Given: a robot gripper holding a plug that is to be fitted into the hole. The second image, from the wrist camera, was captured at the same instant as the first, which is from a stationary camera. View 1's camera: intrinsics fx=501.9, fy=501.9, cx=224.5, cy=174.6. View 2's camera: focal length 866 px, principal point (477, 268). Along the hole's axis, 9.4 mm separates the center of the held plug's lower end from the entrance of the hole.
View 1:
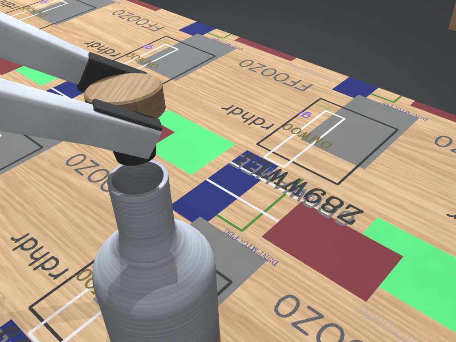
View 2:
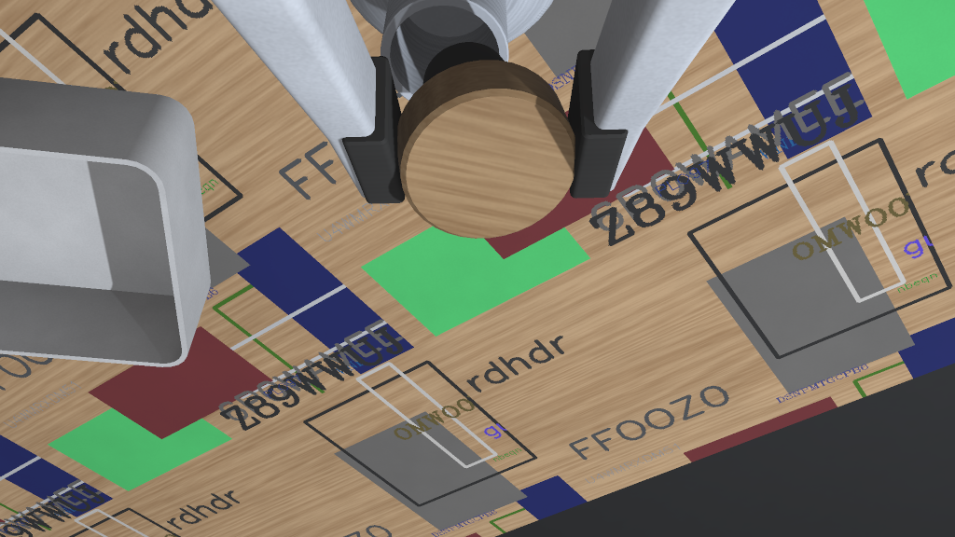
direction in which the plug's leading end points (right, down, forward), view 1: [0.07, 0.84, 0.53]
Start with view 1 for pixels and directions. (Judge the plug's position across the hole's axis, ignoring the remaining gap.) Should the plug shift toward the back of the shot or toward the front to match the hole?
Toward the front
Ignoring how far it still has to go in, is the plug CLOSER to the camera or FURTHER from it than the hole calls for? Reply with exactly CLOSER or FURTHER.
FURTHER
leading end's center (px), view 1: (136, 155)
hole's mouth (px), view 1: (137, 177)
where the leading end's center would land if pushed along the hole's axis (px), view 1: (138, 170)
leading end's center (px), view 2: (466, 81)
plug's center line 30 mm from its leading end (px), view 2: (486, 156)
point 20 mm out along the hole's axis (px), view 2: (442, 102)
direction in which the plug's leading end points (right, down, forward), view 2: [-0.15, -0.65, 0.74]
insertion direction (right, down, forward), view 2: [0.00, -0.67, 0.74]
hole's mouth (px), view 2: (444, 57)
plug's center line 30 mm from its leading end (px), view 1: (125, 97)
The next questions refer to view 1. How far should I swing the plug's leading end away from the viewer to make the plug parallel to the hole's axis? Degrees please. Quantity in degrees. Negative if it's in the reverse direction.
+8
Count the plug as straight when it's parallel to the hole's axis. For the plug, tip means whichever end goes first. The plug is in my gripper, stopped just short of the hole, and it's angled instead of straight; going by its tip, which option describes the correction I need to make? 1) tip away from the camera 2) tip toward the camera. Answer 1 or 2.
1
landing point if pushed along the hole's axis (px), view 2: (466, 61)
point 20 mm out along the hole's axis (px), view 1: (131, 144)
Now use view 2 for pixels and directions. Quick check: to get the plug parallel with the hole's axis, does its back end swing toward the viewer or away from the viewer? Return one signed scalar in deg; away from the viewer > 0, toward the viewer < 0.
+1
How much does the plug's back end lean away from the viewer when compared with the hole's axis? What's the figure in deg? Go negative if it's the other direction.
-1
